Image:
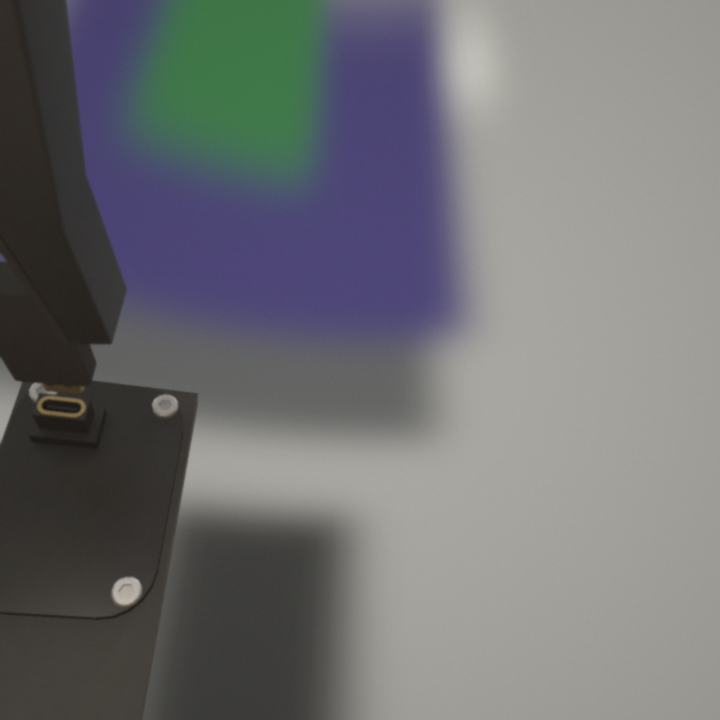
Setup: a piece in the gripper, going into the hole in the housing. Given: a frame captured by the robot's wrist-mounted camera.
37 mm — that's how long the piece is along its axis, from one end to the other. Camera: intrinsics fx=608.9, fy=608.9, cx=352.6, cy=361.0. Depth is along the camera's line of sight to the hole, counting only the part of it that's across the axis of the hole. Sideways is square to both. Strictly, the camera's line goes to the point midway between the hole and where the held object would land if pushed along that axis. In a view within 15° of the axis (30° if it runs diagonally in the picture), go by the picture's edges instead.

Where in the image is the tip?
(64, 388)

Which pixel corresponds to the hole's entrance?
(61, 406)

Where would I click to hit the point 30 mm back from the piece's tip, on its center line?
(23, 302)

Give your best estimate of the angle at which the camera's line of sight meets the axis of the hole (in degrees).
28.5°

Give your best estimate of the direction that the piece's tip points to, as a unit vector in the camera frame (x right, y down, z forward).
[-0.15, 0.53, 0.83]

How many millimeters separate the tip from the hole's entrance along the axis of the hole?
14.0 mm

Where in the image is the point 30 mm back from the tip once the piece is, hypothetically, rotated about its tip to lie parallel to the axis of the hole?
(34, 307)

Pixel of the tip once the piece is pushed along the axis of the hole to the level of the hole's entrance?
(75, 416)

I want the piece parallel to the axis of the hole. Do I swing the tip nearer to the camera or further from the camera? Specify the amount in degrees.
further, 3.0°

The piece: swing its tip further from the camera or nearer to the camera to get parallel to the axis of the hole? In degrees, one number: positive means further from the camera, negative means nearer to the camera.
3.0

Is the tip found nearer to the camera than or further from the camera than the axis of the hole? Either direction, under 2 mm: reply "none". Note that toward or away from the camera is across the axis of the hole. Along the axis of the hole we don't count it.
nearer

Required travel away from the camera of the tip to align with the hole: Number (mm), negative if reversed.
3.6

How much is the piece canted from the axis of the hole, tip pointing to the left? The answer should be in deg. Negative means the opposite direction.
-2.5

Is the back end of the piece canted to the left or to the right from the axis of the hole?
left

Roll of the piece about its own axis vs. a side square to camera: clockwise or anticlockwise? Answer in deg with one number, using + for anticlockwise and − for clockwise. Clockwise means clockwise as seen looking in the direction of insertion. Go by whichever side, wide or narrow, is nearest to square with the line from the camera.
-34.0

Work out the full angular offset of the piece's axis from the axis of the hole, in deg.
3.9°
